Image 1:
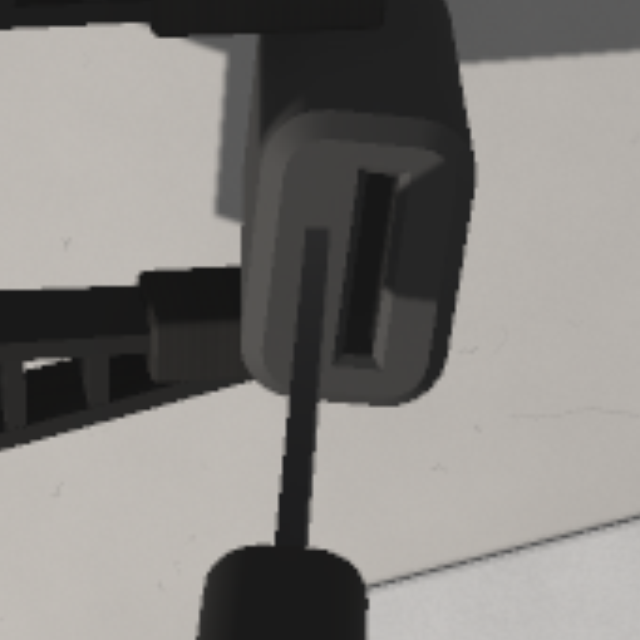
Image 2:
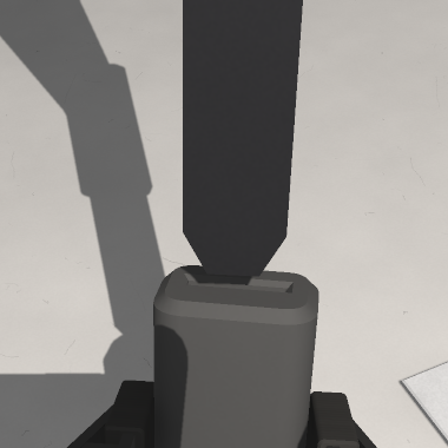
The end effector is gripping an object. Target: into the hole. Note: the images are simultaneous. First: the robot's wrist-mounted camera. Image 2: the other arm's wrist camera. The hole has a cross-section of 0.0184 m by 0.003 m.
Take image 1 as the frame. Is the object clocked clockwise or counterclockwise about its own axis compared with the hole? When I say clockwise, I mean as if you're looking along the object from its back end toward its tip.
Counterclockwise
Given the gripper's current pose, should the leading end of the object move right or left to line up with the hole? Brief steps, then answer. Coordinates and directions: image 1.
Tip at [315, 281], hole at [370, 270]
Gap along the axis ≈ 4.1 mm
Pushed straight in, it lands at [314, 262]
Its miss has a component of 55.2 px left
Scale that way ≈ 10.76 px/mm
Offset = 55.2 / 10.76 = 5.1 mm
Answer: Right
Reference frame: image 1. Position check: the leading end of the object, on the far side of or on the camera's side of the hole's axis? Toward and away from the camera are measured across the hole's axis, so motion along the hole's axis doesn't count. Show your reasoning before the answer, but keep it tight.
Image 1: tip at [315, 281], hole at [370, 270]
Image 2: tip at [233, 273], hole at [237, 283]
Let g be the gap along the axis, d the offset away from image 1's camera, and s the offset to the right in image 1
s ≈ -5.1 mm
In image 1 it looks 0.5 mm out along the axis: 0.42 g + 0.91 d + 0.02 s = 0.5
In image 2 it looks 1.6 mm out along the axis: 0.91 g + 0.04 d + 0.41 s = 1.6
Solving: g = 4.1 mm, d = -1.2 mm
Answer: Camera's side
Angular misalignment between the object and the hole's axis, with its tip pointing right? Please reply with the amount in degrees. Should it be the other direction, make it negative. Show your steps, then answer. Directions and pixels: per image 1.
Tip at [315, 281]
50 mm back along its center line: [291, 558]
If it were straight, that would be at [328, 561]
The difference has a component of 36.5 px left
At about 13.01 px/mm, that's 36.5 / 13.01 = 2.8 mm
Its back end leans asin(2.8 / 50) = 3° that way, so its tip points right
Answer: 3
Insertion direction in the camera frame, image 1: [0.02, -0.58, 0.81]
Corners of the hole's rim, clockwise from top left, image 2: [188, 275], [288, 283], [287, 290], [185, 282]
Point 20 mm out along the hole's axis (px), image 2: [241, 176]
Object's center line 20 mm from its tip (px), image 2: [237, 163]
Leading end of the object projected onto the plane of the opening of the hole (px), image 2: [232, 295]
